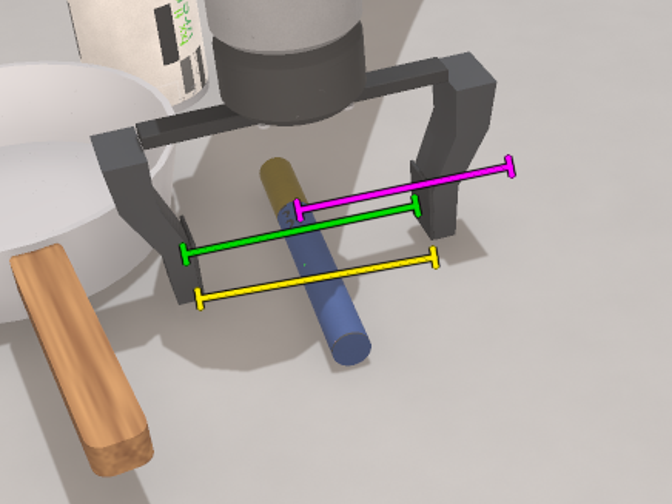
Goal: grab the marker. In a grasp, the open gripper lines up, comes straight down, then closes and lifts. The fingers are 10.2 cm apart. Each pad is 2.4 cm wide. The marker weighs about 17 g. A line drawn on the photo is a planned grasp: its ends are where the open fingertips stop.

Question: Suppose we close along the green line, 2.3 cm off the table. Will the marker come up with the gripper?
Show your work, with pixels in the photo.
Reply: Open fingertips: (184, 254) and (416, 205)
Way in: clear.
Between the pads: nothing. They close 0.7 cm short of it.
Answer: No.
